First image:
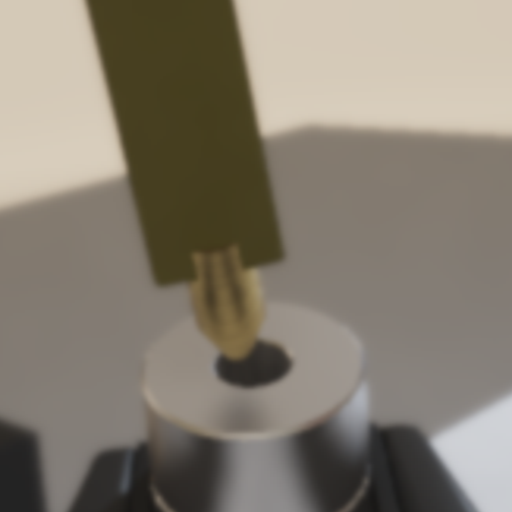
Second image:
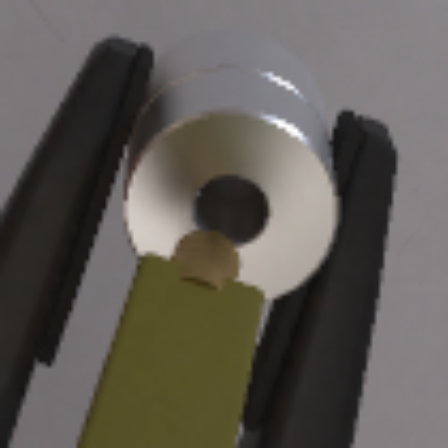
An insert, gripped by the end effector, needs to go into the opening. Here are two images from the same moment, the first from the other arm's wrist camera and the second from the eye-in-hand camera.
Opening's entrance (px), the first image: (252, 362)
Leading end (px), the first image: (238, 349)
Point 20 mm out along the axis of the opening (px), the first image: (239, 177)
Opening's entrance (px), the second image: (230, 211)
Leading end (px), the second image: (211, 242)
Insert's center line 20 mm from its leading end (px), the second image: (182, 347)
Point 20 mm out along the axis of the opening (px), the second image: (233, 308)
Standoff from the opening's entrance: 3.2 mm
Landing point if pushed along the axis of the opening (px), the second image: (211, 227)
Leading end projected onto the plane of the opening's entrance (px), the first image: (240, 378)
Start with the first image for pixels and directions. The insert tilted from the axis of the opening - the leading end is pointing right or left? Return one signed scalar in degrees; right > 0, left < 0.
+7
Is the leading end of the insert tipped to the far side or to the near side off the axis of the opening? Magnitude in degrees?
4° to the far side
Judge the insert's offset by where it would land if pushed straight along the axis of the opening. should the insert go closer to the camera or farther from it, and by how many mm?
farther from the camera, 2.3 mm
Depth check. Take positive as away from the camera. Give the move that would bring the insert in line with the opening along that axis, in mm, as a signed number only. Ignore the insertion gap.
+2.3
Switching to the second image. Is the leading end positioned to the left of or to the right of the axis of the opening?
Left
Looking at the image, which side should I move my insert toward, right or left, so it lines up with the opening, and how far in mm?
Right, 2.0 mm
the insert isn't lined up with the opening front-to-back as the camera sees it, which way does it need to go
forward, toward the camera
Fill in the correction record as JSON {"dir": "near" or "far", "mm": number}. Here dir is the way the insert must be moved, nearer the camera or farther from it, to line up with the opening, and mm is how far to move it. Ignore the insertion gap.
{"dir": "near", "mm": 1.8}
